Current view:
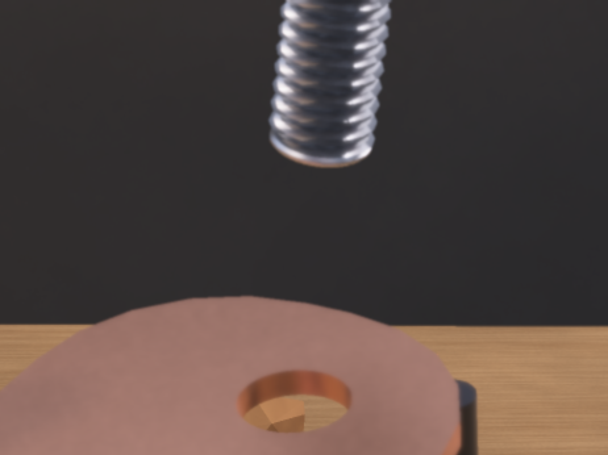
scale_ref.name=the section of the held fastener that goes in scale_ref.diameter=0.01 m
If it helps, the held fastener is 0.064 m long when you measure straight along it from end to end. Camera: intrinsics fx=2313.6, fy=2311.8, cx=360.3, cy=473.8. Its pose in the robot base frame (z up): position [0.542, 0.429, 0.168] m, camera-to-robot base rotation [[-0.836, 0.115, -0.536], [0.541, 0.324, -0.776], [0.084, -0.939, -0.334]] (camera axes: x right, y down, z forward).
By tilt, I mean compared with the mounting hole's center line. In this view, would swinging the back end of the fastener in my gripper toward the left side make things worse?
No

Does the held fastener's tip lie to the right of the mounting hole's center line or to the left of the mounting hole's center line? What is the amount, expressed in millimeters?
right, 4 mm

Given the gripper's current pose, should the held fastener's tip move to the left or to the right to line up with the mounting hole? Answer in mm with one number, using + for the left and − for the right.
4

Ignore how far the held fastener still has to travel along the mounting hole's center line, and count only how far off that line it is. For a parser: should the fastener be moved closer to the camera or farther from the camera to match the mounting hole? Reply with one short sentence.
It should be moved closer to the camera.

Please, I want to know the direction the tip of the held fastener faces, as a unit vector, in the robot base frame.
[-0.12, -0.24, -0.96]

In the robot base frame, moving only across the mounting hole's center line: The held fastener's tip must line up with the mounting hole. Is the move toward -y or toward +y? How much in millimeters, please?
+y, 16 mm

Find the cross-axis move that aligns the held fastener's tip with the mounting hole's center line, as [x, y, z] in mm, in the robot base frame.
[13.1, 15.7, -5.8]

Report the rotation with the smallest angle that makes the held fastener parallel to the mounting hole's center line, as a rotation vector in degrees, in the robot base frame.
[5, 7, -2]
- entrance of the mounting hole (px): [294, 400]
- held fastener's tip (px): [320, 144]
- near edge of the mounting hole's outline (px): [296, 432]
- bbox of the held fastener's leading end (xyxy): [269, 120, 370, 168]
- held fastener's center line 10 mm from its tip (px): [331, 46]
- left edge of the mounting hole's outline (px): [236, 405]
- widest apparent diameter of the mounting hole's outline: 116 px
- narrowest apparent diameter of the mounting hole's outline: 62 px
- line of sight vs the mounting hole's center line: 57.6 deg
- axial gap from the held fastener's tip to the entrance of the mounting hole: 15 mm
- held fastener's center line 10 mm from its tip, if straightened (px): [313, 45]
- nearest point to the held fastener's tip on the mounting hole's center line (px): [282, 254]
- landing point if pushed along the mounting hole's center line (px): [329, 283]
